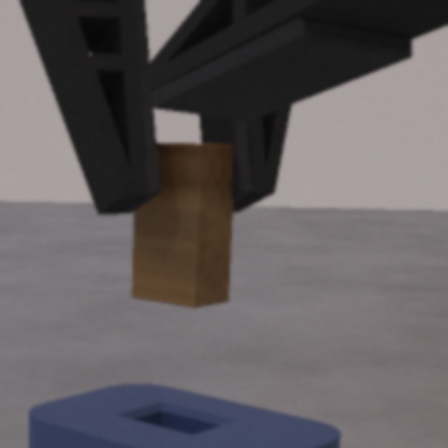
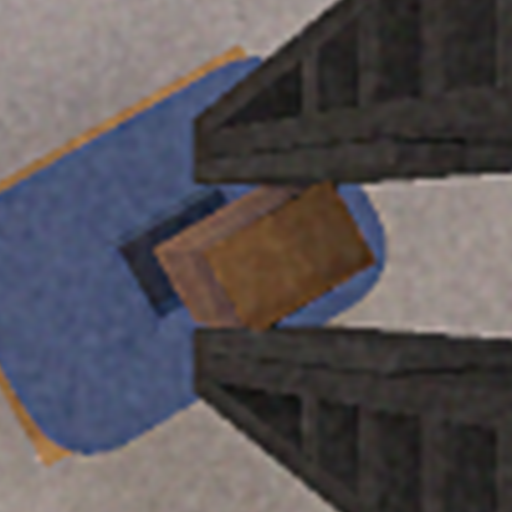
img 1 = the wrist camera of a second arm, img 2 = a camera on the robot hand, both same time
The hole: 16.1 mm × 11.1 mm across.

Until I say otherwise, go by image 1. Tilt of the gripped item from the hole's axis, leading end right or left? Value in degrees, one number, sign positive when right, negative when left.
0
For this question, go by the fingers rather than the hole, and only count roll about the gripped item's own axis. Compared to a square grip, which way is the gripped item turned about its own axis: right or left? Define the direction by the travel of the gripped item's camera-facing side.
Right
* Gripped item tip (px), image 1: [179, 300]
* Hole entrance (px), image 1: [176, 417]
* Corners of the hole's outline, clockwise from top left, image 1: [125, 414], [162, 404], [227, 420], [191, 432]
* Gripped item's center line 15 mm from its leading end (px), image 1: [182, 218]
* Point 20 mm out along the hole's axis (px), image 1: [179, 313]
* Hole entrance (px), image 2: [191, 253]
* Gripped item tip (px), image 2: [227, 254]
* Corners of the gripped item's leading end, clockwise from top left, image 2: [152, 249], [260, 185], [301, 258], [194, 323]
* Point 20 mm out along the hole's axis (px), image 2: [223, 254]
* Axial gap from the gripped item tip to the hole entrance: 2.2 cm
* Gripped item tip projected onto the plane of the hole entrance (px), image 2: [191, 253]
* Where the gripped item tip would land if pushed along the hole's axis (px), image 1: [176, 417]
